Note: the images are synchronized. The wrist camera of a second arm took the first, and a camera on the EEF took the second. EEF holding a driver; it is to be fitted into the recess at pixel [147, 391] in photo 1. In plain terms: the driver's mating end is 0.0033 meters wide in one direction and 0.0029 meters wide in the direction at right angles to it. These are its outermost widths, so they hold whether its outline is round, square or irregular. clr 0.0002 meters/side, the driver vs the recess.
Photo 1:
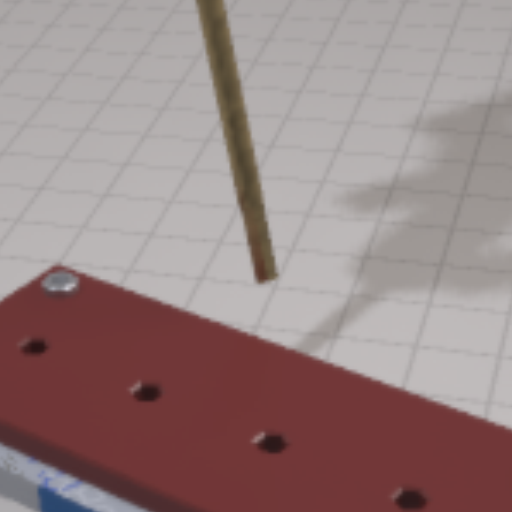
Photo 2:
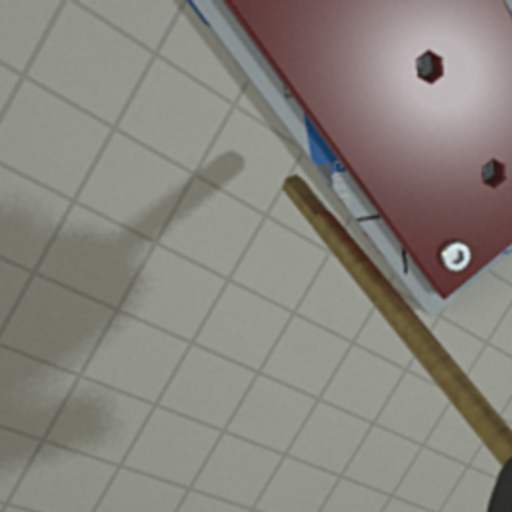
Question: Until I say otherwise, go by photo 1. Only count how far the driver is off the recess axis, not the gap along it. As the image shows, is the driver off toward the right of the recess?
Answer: Yes
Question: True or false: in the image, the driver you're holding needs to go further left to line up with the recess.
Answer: True
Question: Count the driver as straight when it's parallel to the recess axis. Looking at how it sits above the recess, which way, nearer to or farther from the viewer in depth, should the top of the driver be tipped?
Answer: Toward the viewer
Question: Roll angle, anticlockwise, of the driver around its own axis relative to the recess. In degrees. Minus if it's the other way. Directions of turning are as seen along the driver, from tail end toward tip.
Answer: -17
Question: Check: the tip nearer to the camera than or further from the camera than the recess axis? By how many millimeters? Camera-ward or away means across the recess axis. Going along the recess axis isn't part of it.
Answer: 21 mm further
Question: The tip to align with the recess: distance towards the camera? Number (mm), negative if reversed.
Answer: 21
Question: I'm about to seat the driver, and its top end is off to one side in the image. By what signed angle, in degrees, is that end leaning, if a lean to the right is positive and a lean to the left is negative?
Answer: -12°
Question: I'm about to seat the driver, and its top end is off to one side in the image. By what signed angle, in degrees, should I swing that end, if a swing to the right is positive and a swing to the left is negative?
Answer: 12°
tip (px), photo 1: [266, 279]
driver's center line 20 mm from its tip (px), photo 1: [235, 124]
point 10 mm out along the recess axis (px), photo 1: [143, 319]
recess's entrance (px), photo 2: [430, 67]
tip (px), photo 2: [292, 184]
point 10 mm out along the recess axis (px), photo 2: [458, 76]
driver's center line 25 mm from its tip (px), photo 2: [375, 286]
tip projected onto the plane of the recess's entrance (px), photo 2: [287, 180]
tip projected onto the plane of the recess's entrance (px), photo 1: [266, 298]
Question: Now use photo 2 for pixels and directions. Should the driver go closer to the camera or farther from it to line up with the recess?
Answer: Farther
